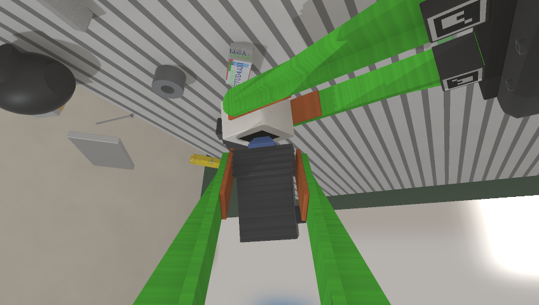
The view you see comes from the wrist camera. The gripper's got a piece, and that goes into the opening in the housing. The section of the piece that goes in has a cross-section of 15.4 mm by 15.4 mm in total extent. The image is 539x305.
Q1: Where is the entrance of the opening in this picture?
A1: (259, 137)

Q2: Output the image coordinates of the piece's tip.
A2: (263, 138)

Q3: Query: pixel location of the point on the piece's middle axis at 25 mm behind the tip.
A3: (266, 181)

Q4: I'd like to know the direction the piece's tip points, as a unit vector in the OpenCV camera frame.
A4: [-0.08, -0.97, 0.22]

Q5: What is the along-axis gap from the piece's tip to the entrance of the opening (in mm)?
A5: 2

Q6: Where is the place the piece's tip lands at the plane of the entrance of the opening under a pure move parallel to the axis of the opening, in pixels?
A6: (262, 136)

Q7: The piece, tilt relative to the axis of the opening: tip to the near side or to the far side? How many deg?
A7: 3° to the near side

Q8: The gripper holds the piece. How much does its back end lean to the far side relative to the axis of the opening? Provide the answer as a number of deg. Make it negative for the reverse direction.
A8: 3

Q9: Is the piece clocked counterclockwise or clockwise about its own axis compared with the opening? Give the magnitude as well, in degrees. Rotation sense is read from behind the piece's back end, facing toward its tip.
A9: 26° clockwise

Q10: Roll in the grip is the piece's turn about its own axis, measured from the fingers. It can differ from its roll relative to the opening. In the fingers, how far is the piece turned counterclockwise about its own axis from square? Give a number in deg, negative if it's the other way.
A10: 10

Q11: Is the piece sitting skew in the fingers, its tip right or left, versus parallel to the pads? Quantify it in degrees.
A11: 5° left

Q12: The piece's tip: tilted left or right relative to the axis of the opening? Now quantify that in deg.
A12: 1° right
